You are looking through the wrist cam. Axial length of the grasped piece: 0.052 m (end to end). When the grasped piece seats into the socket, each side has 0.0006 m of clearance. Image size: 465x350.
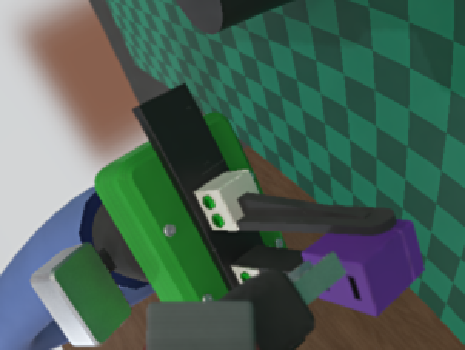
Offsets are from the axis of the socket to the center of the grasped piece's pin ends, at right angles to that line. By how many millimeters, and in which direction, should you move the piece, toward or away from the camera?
6.2 mm away from the camera
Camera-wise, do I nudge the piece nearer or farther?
farther
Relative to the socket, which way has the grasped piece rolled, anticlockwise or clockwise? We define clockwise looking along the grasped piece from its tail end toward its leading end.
anticlockwise
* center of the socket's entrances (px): [337, 283]
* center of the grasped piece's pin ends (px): [326, 265]
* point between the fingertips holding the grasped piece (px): [200, 339]
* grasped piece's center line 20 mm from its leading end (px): [270, 309]
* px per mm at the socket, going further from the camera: 1.8
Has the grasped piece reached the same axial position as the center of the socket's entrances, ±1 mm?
no
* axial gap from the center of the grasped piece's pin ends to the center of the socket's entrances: 3.0 mm
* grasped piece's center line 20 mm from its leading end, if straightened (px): [271, 309]
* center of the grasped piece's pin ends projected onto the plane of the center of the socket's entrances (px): [334, 259]
